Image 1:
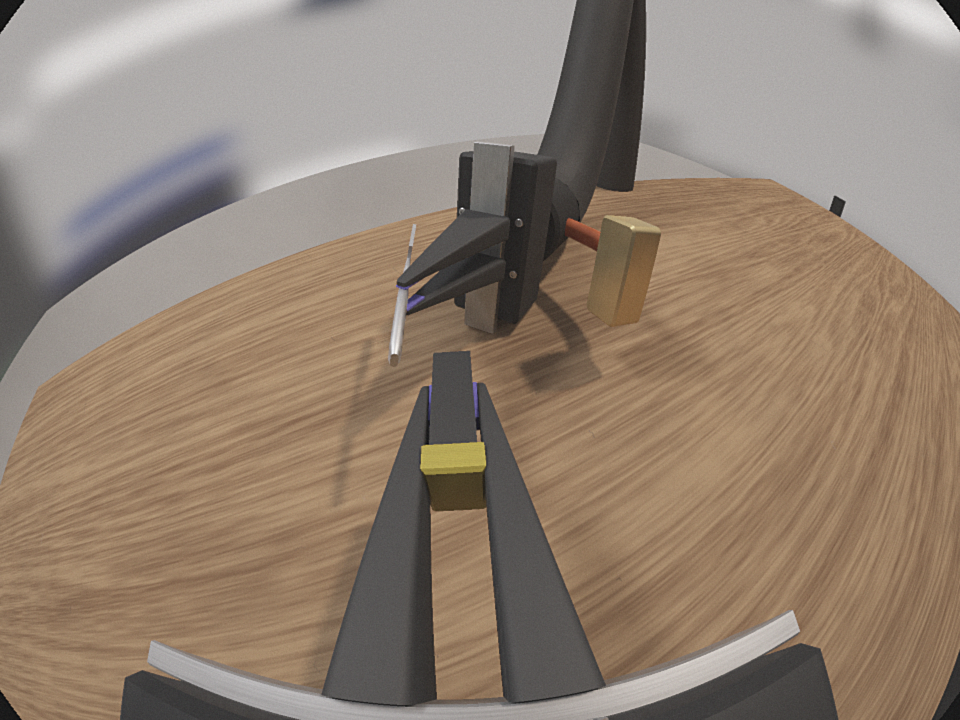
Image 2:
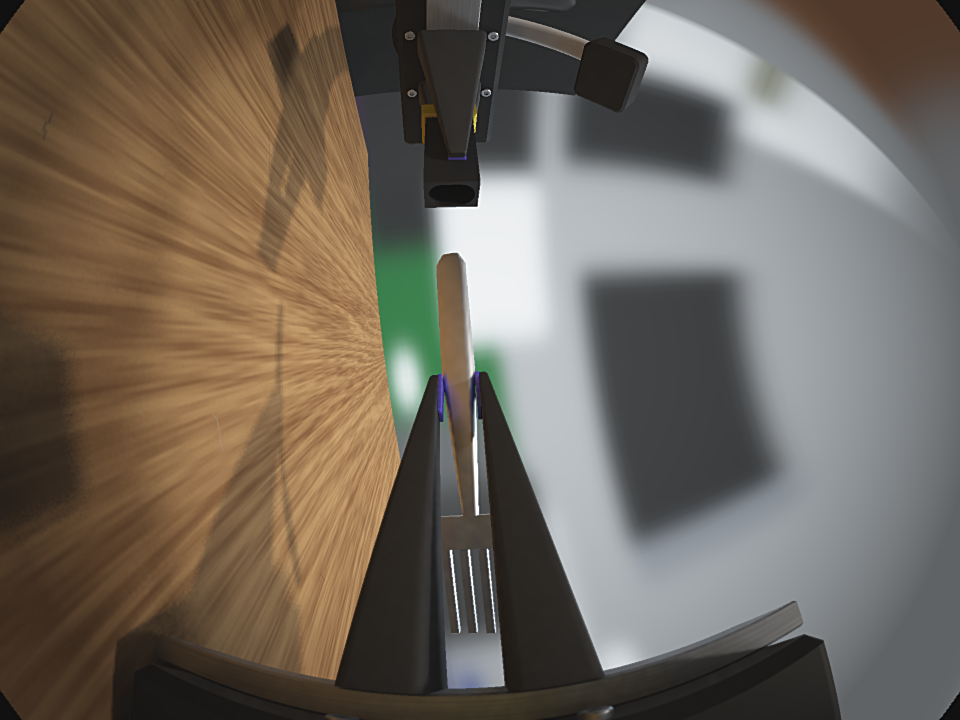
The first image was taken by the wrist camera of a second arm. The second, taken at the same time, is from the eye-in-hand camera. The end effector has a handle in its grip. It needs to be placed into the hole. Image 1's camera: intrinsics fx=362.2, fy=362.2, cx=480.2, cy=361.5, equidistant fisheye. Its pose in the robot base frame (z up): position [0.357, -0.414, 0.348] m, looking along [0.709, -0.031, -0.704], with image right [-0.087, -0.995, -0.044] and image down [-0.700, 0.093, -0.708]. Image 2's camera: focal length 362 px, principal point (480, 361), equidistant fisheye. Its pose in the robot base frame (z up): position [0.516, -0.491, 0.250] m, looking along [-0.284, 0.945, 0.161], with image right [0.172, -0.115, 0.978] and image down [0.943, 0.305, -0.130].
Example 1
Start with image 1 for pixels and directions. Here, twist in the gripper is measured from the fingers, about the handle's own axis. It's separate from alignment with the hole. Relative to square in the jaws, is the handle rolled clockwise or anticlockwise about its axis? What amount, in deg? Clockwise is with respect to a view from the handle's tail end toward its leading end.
10 degrees anticlockwise
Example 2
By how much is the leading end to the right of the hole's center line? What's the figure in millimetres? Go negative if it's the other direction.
-20.2
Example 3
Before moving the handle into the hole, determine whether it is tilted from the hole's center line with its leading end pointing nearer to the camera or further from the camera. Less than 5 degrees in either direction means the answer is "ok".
ok
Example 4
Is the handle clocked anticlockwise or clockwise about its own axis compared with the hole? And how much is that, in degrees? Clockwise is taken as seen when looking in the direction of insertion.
15 degrees anticlockwise
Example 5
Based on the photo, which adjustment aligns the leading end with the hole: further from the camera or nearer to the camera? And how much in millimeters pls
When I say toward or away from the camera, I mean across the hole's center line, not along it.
4.3 mm nearer
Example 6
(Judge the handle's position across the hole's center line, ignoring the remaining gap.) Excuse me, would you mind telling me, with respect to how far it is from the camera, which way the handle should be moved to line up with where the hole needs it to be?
Nearer the camera
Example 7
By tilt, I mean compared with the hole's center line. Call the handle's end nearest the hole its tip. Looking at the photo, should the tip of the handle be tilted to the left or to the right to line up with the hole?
To the left.
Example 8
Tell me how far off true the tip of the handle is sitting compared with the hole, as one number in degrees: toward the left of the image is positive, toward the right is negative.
-2°
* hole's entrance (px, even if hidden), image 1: (453, 372)
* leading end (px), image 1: (394, 360)
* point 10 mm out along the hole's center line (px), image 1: (453, 353)
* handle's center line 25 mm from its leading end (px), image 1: (399, 320)
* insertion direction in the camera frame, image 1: [0.07, 0.63, -0.77]
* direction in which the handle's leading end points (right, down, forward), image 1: [0.11, 0.64, -0.76]
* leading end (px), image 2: (450, 255)
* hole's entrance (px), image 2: (451, 195)
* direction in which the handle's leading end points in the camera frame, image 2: [-0.09, -0.96, 0.27]
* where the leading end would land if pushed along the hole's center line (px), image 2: (449, 235)
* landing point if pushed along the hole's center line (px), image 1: (391, 376)
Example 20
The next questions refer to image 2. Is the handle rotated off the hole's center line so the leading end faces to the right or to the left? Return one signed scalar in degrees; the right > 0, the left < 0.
-1
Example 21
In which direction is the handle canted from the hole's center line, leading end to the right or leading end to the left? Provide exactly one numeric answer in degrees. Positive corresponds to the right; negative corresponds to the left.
-1
